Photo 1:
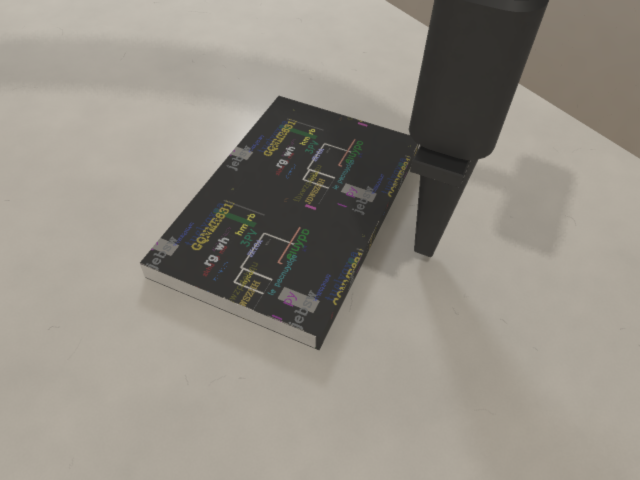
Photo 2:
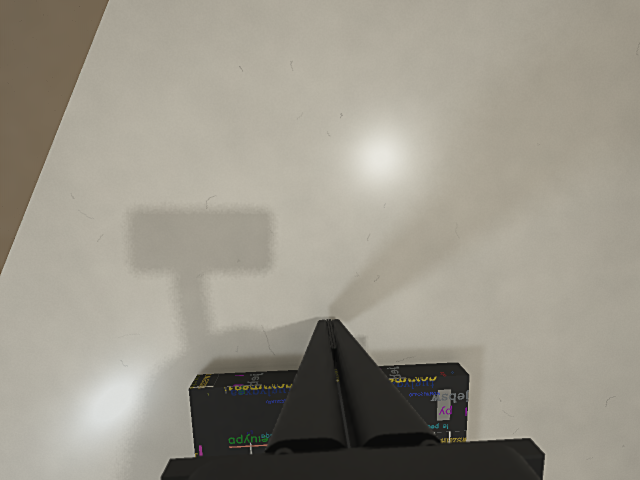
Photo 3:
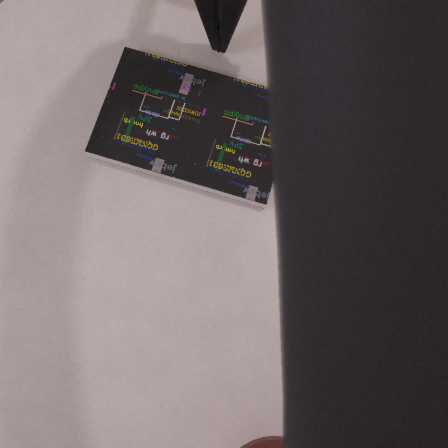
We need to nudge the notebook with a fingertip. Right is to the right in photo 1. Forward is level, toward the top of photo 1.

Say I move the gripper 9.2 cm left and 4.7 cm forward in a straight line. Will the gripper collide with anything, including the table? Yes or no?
Yes
